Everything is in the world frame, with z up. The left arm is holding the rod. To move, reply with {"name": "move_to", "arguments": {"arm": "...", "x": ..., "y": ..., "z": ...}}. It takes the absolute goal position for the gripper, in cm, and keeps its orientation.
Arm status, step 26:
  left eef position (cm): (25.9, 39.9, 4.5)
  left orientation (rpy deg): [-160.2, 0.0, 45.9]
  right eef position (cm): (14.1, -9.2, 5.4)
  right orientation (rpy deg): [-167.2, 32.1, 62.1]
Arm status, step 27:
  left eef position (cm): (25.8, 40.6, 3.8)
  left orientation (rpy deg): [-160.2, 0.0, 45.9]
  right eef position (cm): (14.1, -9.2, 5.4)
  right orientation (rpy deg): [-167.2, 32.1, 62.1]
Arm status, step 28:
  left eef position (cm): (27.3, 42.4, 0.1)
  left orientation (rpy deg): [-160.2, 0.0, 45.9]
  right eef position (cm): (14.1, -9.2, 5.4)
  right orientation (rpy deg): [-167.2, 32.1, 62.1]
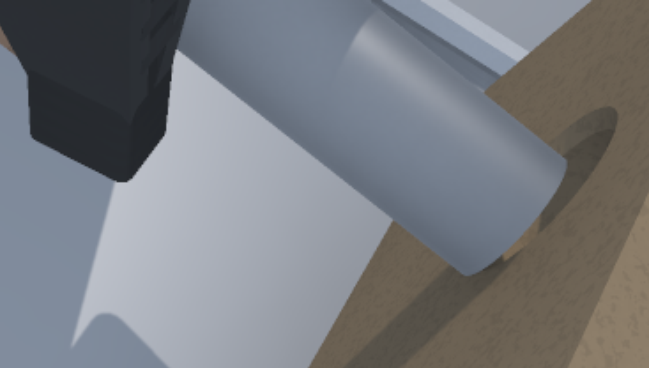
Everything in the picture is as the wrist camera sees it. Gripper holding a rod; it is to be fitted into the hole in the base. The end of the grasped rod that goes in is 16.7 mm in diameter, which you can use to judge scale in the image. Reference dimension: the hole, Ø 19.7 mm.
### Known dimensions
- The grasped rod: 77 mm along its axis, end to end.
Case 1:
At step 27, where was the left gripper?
(25.8, 40.6, 3.8)

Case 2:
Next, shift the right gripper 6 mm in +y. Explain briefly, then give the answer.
Now at (14.1, -9.2, 5.4)
Move by (0.0, 0.6, 0.0)
x: 14.1 + 0.0 = 14.1
y: -9.2 + 0.6 = -8.6
z: 5.4 + 0.0 = 5.4
So: {"name": "move_to", "arguments": {"arm": "right", "x": 14.1, "y": -8.6, "z": 5.4}}
